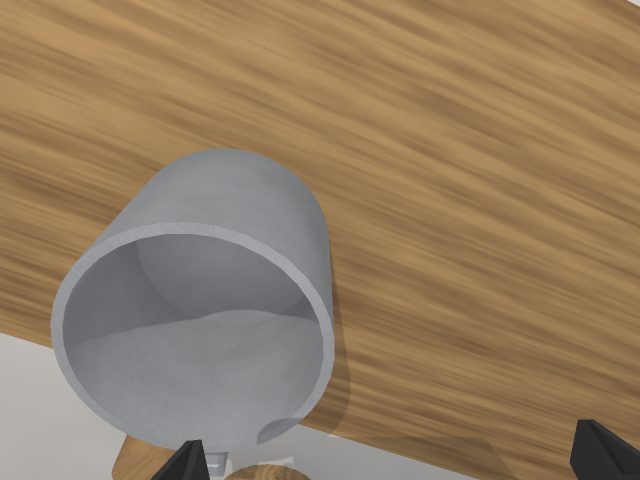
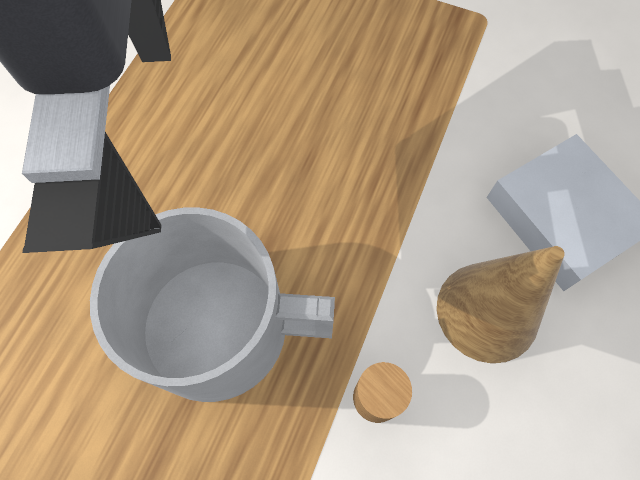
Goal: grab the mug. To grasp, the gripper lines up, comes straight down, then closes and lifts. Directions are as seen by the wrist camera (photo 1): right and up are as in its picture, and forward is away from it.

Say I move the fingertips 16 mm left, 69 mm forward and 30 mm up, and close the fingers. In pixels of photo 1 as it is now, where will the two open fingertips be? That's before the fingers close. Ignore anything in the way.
[202, 292] and [430, 279]

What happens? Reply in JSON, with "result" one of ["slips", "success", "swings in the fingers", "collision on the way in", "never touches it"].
{"result": "success"}

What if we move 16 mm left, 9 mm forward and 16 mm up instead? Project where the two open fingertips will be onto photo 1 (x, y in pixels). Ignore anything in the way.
[148, 379] and [489, 360]

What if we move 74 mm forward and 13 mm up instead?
[250, 339] and [472, 326]
